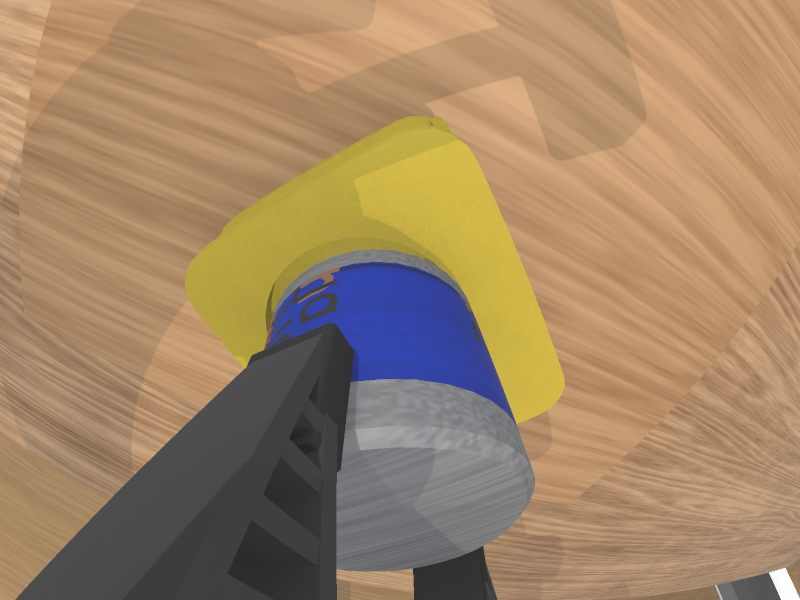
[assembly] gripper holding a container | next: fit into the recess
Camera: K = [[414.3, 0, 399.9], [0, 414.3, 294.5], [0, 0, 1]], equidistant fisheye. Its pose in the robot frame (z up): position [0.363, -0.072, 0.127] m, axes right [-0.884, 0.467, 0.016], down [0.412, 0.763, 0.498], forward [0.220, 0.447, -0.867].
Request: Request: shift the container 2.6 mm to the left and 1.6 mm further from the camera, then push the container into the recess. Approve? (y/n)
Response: No. Tilt the container's rear end 5° to the left and 3° nearer to the camera, pivoting on its leading end. Then make that move, and guide it straight in.
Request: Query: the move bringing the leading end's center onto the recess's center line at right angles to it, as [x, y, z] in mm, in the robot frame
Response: [3.0, -0.1, 0.0]
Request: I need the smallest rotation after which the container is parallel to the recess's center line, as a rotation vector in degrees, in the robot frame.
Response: [5, 2, 0]
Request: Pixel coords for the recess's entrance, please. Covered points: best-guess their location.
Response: [363, 331]
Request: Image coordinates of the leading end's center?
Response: [372, 336]
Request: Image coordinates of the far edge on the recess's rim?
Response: [358, 402]
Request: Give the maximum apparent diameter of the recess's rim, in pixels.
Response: 199
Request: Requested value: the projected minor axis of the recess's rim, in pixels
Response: 164
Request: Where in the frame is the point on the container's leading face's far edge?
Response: [367, 399]
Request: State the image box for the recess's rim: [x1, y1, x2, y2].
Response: [265, 238, 464, 403]
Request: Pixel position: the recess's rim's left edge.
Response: [265, 322]
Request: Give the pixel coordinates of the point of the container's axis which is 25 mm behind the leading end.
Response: [377, 407]
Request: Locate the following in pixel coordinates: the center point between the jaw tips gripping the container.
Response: [389, 464]
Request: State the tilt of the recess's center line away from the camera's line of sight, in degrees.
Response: 35
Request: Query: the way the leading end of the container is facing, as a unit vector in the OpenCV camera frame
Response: [-0.09, -0.54, 0.83]
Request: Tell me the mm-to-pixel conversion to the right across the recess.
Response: 3.6
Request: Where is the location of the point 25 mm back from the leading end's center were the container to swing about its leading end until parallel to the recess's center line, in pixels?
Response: [368, 403]
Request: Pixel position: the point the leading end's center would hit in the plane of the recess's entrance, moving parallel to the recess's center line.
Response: [373, 327]
